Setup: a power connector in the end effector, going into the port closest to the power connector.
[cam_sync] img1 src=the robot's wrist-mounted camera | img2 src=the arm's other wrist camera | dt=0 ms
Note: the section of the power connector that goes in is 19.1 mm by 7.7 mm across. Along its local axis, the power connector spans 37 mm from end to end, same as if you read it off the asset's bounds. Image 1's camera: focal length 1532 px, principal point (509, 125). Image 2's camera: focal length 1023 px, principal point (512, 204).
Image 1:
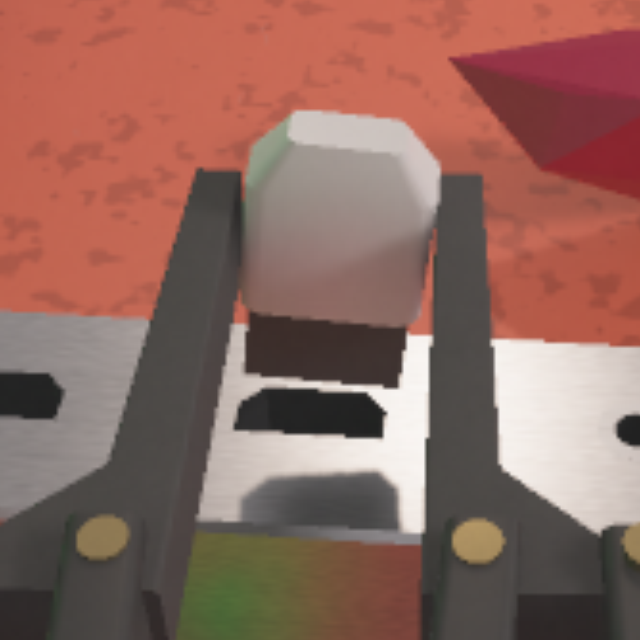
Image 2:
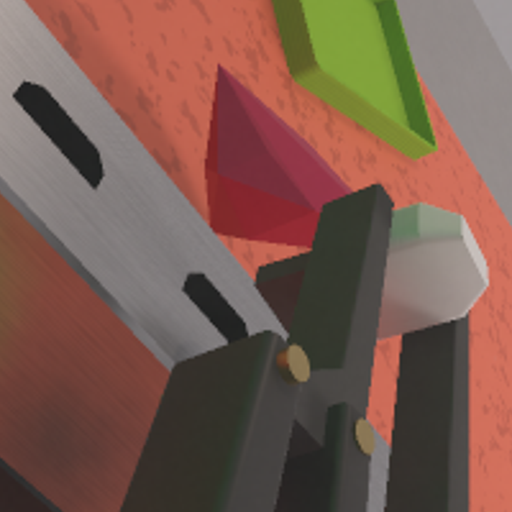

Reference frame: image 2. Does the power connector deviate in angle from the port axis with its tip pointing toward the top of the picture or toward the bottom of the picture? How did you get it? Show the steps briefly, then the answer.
Tip at (281, 307)
30 mm back along its center line: (439, 261)
If it were straight, that would be at (430, 247)
The difference has a component of 16.7 px toward the bottom of the picture
At about 5.82 px/mm, that's 16.7 / 5.82 = 2.9 mm
Its back end leans asin(2.9 / 30) = 6° that way, so its tip points toward the top of the picture
Answer: Up
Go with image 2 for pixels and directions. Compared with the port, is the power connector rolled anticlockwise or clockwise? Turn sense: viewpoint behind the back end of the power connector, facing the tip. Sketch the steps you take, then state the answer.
Across its tip, its midline runs from (256, 269) to (306, 342)
Matched to the port, that would run from (256, 267) to (305, 344)
So it's rolled about 3° anticlockwise
Answer: Anticlockwise
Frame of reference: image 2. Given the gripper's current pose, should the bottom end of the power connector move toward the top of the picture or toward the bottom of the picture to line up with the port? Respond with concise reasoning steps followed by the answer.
Tip at (281, 307), port at (219, 312)
Gap along the axis ≈ 12.2 mm
Pushed straight in, it lands at (224, 330)
Its miss has a component of 18.7 px toward the bottom of the picture
Scale that way ≈ 5.53 px/mm
Offset = 18.7 / 5.53 = 3.4 mm
Answer: Up
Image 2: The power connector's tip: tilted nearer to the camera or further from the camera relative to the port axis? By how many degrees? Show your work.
If it were straight, the power connector would be seen about 63° from end-on
It's seen about 66° from end-on
Its back end leans 66 - 63 = 3° further from the camera, so its tip points nearer to the camera
Answer: Nearer, 3°
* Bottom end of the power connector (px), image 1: (324, 360)
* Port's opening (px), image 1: (312, 411)
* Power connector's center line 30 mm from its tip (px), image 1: (344, 177)
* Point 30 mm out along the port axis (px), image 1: (300, 239)
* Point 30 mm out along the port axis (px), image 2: (363, 253)
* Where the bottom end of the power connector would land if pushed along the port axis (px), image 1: (328, 426)
